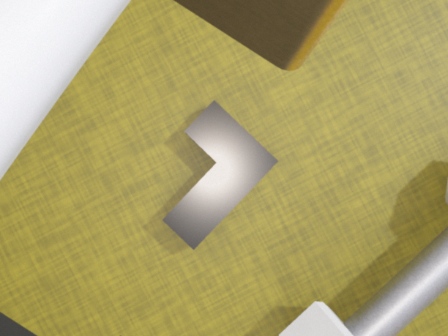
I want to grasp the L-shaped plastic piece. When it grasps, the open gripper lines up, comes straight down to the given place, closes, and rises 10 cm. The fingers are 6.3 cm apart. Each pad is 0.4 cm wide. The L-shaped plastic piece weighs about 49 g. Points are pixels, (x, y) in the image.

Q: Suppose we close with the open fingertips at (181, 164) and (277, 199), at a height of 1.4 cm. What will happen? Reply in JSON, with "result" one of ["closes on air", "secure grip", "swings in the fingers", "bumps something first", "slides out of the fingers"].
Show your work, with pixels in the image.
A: Way in: clear.
The fingers overlap it by 0.6 cm from their tips.
Width at the pads: 2.9 cm
Once gripped, the pads press on it about 20° from head-on.
Weight: about 49 g
Center of mass: (218, 174), 0.7 cm horizontally from the middle of where it's gripped
The pads can hold that.
Answer: {"result": "secure grip"}
